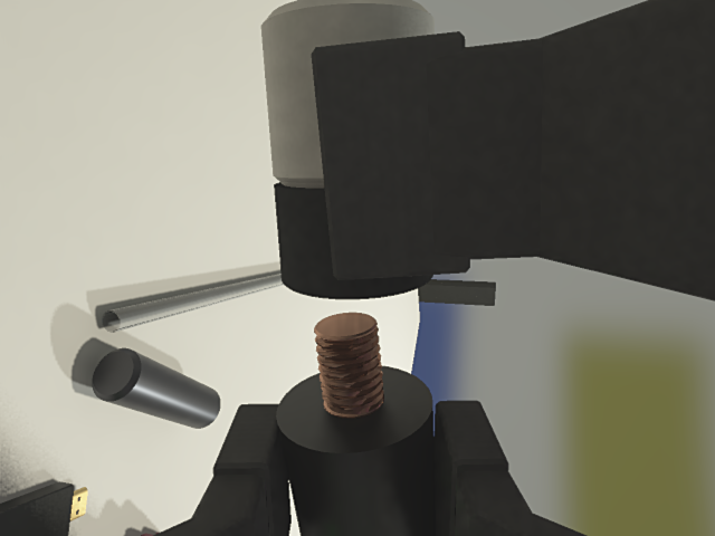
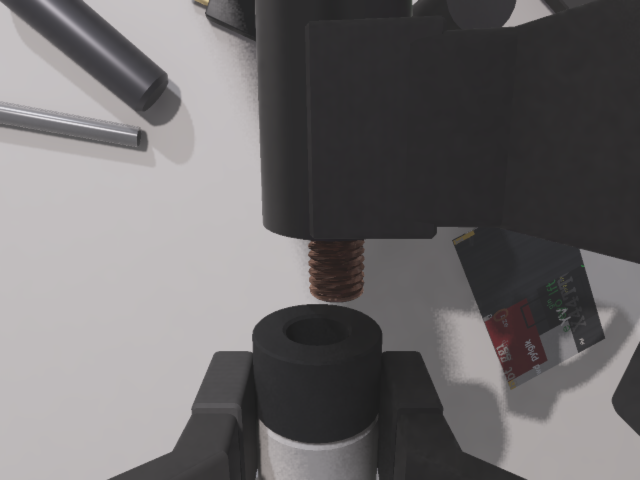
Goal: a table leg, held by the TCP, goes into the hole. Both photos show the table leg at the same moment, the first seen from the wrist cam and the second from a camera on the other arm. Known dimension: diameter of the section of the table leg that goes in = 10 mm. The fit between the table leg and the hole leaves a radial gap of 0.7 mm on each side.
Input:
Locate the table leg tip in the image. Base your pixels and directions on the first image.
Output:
x=345, y=323
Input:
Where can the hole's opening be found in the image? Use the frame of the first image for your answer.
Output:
x=357, y=276
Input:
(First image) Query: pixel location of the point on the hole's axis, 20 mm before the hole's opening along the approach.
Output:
x=361, y=392
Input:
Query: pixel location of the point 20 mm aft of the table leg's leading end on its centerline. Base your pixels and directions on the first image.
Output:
x=358, y=436
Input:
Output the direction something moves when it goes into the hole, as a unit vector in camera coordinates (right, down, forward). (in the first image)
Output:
[-0.04, -0.96, -0.26]
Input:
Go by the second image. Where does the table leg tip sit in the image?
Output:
x=336, y=291
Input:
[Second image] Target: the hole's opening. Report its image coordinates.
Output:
x=317, y=328
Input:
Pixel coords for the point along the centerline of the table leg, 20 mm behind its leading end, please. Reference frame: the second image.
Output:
x=335, y=180
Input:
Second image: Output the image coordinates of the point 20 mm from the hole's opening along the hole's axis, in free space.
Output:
x=317, y=219
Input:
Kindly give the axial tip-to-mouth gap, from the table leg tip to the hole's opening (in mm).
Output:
6.4 mm
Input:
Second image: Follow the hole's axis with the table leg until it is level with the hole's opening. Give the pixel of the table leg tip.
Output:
x=336, y=324
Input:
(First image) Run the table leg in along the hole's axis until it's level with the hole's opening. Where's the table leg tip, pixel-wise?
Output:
x=343, y=282
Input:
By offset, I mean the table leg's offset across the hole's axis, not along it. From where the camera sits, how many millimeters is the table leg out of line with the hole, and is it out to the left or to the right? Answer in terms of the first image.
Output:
2.1 mm, to the left
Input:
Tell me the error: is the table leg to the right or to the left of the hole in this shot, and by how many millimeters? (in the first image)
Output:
To the left, 2.1 millimeters
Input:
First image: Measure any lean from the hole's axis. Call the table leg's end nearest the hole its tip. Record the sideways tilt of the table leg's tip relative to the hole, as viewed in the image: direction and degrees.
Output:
Left, 3°
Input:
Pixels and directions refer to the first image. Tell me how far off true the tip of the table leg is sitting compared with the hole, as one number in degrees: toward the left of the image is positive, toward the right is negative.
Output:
3°
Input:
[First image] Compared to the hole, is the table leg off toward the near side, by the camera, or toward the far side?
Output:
Toward the near side, 3.3 mm.
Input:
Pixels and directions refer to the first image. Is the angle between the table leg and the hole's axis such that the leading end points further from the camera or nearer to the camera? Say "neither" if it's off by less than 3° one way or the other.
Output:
neither
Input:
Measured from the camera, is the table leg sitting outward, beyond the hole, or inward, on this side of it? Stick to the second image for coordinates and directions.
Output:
Outward
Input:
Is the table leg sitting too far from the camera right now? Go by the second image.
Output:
Yes
